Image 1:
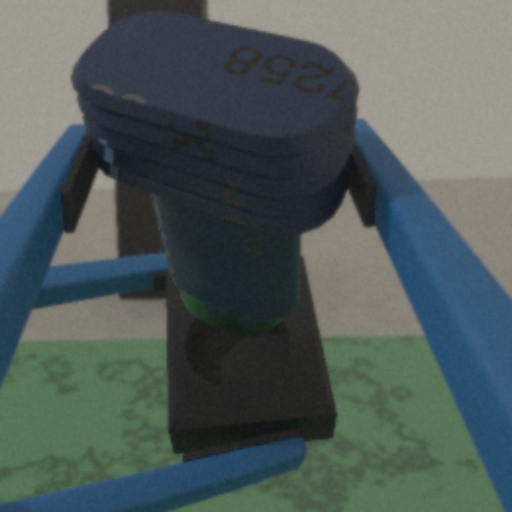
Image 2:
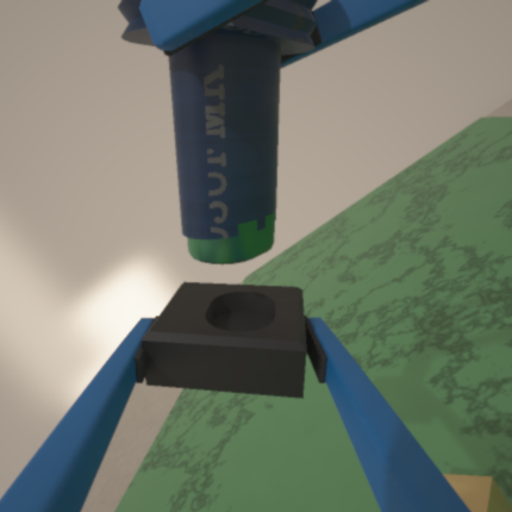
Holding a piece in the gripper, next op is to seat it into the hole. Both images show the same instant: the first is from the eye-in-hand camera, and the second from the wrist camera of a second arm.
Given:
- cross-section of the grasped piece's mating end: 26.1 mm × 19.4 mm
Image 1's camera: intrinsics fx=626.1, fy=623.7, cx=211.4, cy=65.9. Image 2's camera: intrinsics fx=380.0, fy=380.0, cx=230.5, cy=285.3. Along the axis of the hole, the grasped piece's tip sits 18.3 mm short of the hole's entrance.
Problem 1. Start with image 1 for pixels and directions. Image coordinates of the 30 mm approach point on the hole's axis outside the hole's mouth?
[234, 275]
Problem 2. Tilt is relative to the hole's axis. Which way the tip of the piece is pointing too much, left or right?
It points too much to the right.
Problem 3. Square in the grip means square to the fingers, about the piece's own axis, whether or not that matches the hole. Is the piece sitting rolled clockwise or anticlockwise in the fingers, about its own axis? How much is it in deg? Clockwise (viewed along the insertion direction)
27 degrees clockwise
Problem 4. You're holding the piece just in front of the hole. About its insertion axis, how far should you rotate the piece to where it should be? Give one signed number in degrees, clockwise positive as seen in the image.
-30°
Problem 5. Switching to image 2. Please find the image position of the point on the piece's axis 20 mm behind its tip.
[230, 174]
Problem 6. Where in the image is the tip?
[232, 249]
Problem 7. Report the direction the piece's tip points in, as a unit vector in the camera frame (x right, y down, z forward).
[0.02, 0.91, 0.41]
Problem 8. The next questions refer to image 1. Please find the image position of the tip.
[234, 293]
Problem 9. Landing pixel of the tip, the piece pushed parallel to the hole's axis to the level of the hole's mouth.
[236, 332]
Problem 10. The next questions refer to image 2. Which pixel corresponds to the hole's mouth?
[241, 309]
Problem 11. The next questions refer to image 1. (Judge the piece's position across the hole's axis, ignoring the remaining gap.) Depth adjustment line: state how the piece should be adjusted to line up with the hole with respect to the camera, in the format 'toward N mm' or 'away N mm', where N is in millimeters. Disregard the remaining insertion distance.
toward 3 mm
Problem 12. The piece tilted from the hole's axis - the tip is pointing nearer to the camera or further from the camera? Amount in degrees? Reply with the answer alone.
0 degrees
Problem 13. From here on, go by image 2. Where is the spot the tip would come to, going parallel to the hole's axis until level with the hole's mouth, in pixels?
[232, 308]
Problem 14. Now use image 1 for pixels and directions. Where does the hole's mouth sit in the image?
[237, 342]
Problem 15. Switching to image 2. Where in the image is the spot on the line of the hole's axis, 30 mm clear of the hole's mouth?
[241, 206]
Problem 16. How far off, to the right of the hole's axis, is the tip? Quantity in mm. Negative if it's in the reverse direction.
-3
